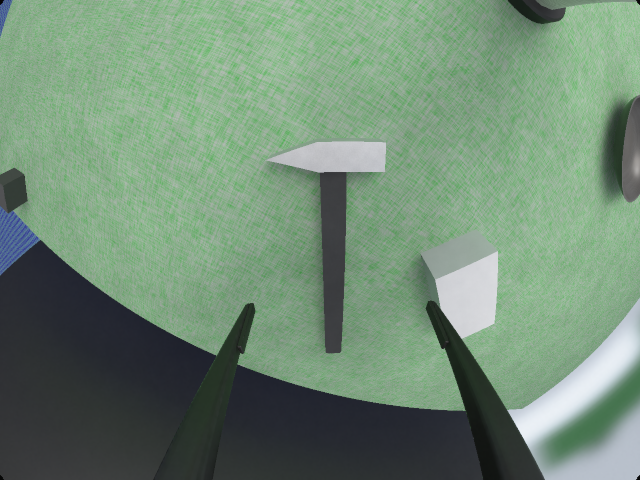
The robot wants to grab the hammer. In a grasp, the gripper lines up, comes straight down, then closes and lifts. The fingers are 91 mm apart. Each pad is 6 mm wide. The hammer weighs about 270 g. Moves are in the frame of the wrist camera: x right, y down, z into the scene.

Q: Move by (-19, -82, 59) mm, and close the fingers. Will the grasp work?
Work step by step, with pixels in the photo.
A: Open fingertips: (251, 178) and (370, 177)
Their height above the table: 8 mm
Way in: clear.
The fingers overlap it by 8 mm from their tips.
Width at the pads: 18 mm
Once gripped, the pads press on it head-on.
Weight: about 270 g
Center of mass: (336, 177), 2 mm horizontally from the middle of where it's gripped
The pads can hold that.
Answer: Yes
